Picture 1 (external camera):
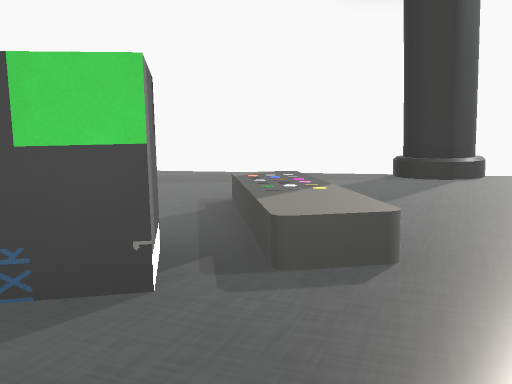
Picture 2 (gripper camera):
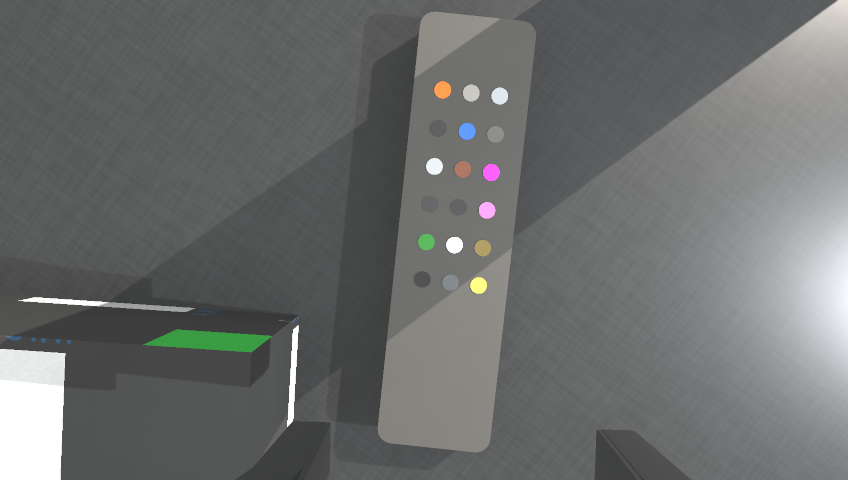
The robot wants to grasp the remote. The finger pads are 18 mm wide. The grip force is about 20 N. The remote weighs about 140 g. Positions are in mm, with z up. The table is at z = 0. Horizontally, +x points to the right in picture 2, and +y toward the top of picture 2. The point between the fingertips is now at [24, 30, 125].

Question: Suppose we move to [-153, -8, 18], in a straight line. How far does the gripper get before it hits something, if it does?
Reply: About 106 mm

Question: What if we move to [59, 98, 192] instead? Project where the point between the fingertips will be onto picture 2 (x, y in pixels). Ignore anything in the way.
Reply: [779, 143]

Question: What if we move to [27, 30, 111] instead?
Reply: [470, 437]

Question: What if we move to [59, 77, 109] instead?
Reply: [589, 260]

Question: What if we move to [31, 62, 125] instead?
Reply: [490, 327]
